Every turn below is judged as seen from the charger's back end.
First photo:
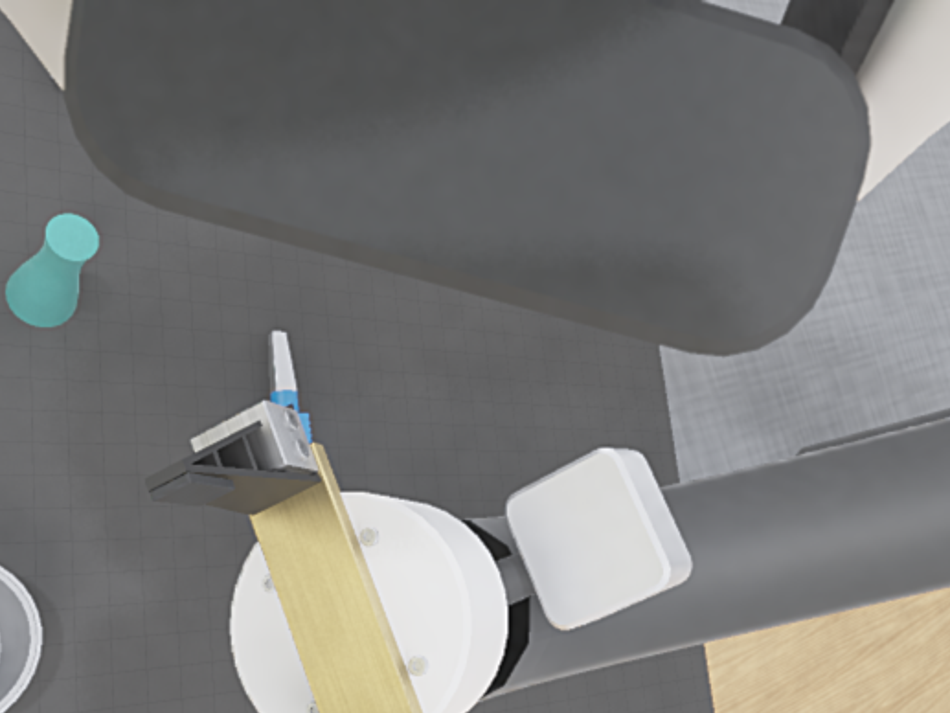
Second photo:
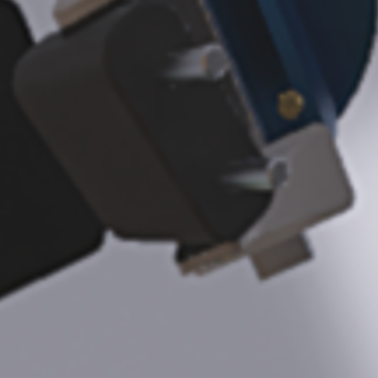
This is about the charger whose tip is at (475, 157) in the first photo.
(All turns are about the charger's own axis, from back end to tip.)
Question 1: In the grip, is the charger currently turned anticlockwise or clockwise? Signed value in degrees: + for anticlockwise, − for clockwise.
-8

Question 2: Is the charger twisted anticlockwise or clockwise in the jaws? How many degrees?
Clockwise, 8°
